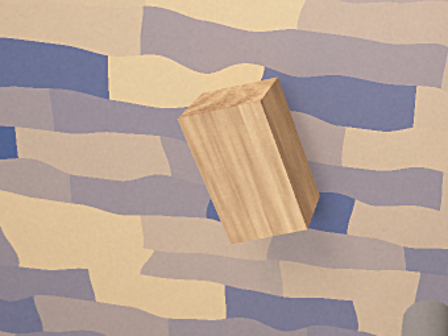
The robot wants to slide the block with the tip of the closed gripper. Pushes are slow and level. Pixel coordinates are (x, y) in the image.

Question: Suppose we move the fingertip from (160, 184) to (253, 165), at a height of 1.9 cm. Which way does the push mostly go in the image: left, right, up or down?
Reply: right

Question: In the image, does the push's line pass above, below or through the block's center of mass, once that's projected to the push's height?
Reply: Through it

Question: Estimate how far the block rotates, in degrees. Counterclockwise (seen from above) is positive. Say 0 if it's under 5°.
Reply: 0
